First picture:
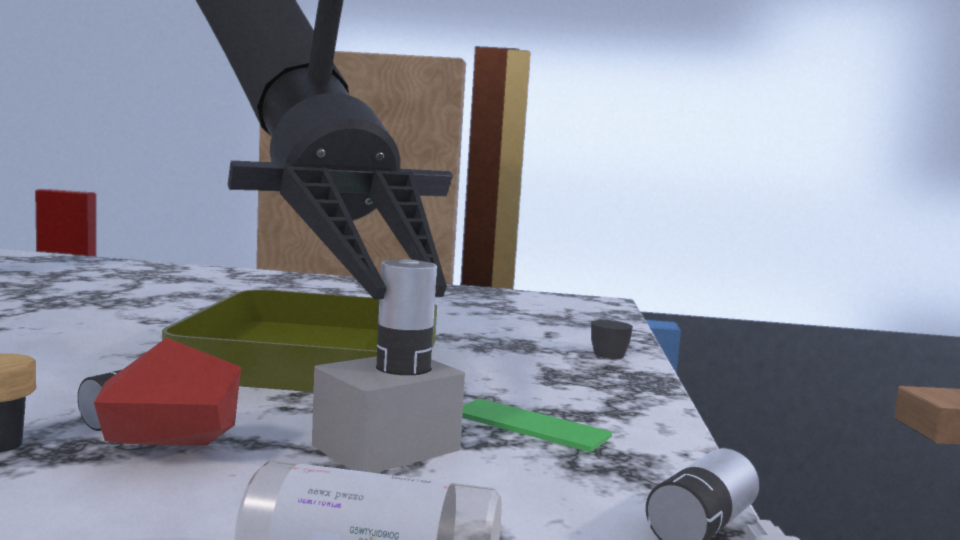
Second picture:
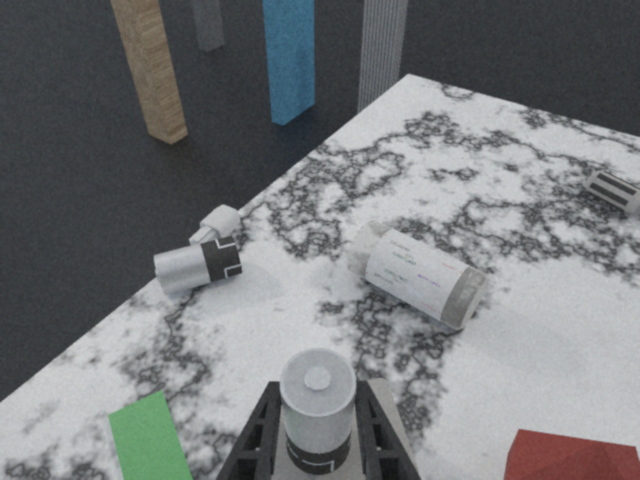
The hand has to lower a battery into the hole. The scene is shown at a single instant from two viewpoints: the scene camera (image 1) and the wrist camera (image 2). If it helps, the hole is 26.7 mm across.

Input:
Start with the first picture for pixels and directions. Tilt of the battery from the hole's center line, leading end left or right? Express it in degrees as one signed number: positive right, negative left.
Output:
-0.2
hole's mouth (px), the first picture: [403, 367]
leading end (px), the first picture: [403, 367]
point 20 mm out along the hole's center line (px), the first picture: [405, 326]
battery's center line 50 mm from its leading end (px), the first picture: [409, 263]
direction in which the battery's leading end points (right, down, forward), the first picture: [-0.07, 0.99, 0.15]
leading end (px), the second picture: [318, 441]
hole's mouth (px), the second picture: [318, 441]
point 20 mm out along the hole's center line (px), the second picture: [318, 419]
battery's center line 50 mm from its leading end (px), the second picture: [318, 380]
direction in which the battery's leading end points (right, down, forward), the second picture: [0.00, 0.72, 0.69]
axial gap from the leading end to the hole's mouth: 0.2 mm
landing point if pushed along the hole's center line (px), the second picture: [318, 441]
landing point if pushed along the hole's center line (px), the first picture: [403, 367]

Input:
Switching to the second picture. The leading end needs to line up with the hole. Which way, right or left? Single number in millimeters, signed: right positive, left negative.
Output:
0.0

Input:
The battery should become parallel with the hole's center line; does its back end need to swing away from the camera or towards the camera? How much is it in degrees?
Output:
0.0°
